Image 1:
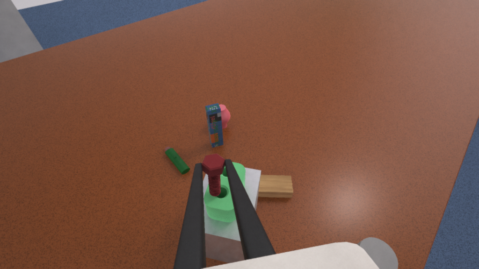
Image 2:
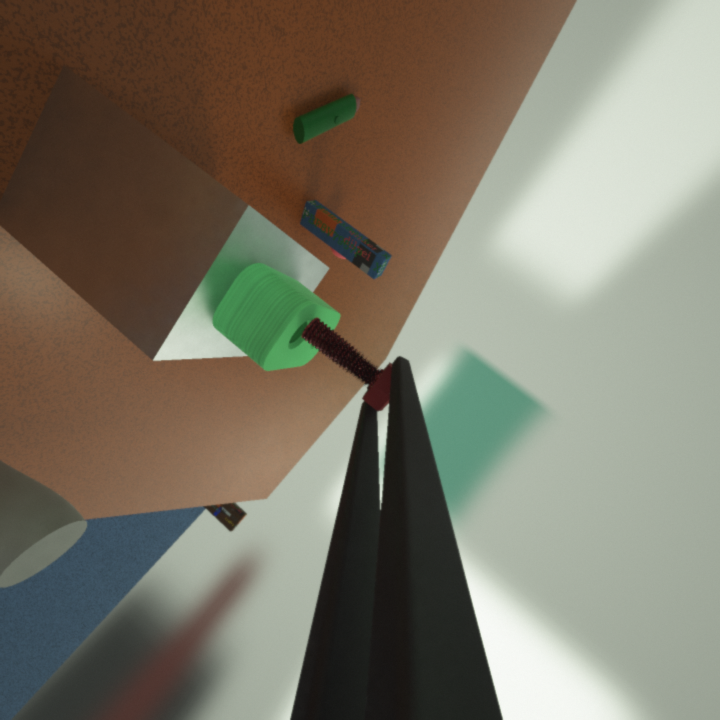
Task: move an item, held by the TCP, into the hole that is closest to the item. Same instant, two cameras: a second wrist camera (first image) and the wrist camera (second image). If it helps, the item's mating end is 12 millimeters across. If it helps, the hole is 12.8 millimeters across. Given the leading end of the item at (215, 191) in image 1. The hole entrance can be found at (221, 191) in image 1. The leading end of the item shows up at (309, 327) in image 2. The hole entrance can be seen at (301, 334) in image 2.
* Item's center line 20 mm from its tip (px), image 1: (214, 179)
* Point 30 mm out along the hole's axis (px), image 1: (219, 176)
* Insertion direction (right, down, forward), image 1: [0.00, 0.69, 0.73]
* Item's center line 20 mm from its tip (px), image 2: (344, 355)
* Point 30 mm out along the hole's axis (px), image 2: (352, 375)
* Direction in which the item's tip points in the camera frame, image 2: [-0.79, -0.62, 0.02]
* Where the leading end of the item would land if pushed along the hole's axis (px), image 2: (306, 324)
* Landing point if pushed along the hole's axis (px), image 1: (215, 192)

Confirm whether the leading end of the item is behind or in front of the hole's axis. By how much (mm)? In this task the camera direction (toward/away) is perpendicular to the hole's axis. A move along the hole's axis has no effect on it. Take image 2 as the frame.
In front, 3.5 mm

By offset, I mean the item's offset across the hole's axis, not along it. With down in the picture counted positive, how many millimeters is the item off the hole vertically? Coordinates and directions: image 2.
-4.9 mm

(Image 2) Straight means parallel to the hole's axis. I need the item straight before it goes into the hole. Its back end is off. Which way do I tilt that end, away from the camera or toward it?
Toward the camera.

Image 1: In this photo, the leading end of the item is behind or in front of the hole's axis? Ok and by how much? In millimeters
In front, 0.1 mm
